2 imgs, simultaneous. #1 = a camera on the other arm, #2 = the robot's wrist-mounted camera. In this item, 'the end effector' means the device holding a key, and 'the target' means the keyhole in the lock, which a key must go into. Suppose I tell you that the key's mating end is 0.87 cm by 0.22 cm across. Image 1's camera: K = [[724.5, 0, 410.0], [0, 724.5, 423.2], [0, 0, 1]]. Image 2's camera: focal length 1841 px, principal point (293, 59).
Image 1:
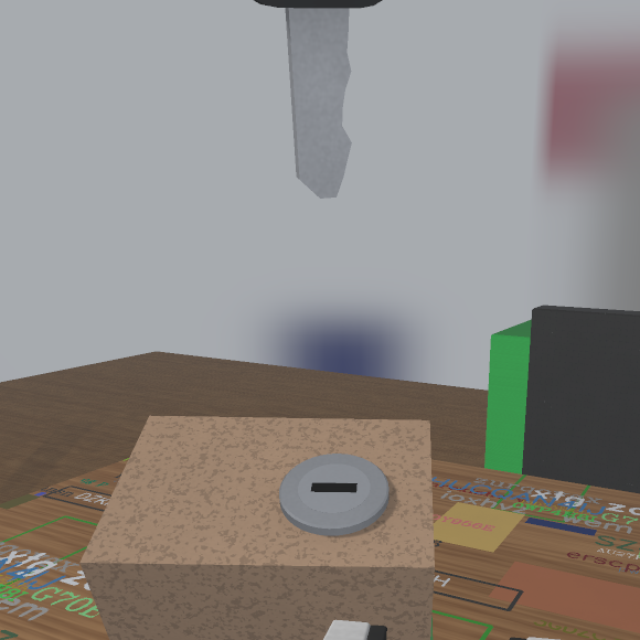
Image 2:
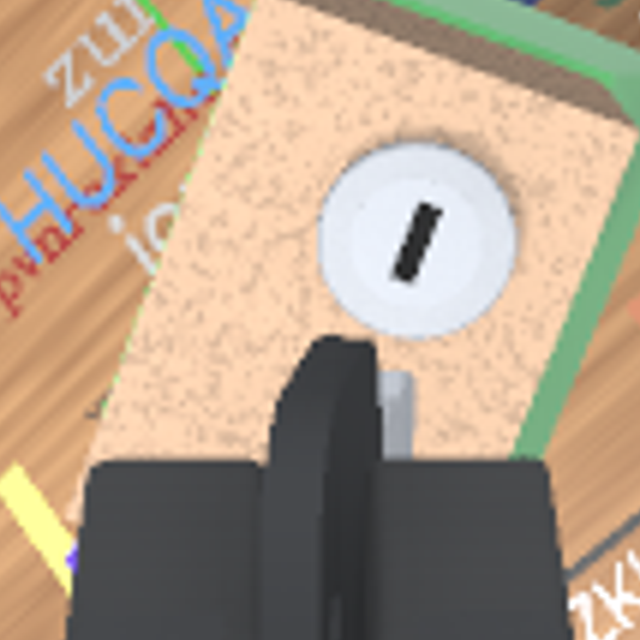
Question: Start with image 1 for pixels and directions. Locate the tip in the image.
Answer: (326, 196)
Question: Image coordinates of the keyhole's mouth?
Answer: (334, 487)
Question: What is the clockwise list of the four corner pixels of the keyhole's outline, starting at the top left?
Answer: (312, 482), (357, 483), (356, 492), (310, 491)
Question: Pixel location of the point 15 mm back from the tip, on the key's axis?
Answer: (321, 90)
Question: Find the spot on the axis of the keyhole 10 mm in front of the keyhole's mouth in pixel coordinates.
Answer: (331, 449)
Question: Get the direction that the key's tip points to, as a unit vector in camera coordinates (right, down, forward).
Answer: [-0.01, 0.86, 0.51]
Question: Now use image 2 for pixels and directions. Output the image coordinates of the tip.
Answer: (402, 394)
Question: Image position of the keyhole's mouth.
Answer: (416, 243)
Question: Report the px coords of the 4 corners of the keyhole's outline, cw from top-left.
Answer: (419, 200), (442, 209), (413, 285), (389, 276)
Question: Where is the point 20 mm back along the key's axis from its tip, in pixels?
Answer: (368, 475)
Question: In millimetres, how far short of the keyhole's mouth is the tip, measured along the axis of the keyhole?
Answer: 59.3 mm
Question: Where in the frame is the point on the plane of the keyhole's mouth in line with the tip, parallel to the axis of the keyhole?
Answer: (398, 224)
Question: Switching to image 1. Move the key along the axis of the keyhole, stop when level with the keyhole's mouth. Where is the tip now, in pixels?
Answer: (341, 479)
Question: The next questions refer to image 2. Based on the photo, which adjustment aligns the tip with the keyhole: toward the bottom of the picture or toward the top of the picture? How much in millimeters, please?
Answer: down, 2.1 mm
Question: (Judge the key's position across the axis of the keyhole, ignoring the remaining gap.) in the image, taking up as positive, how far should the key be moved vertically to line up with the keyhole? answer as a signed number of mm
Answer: -2.1 mm
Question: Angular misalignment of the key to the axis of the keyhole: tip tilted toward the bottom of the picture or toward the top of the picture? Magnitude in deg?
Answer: down, 2°
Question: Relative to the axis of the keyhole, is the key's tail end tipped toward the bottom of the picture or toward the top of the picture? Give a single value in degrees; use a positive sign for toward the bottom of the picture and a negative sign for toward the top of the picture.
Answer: -2
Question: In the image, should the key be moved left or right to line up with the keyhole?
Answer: Right
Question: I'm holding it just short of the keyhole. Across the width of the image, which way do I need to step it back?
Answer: To the right.
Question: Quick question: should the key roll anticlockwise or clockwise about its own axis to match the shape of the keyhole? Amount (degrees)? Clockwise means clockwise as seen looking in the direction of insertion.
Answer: clockwise, 21°
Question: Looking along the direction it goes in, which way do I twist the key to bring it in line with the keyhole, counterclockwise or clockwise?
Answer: Twist it 21° clockwise.
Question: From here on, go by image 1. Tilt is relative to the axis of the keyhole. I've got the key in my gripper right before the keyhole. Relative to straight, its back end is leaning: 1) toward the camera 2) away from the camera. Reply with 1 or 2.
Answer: 2
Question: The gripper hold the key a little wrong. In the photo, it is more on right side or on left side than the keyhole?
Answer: Right side
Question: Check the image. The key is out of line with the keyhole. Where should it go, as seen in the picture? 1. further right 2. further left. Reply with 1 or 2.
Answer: 2
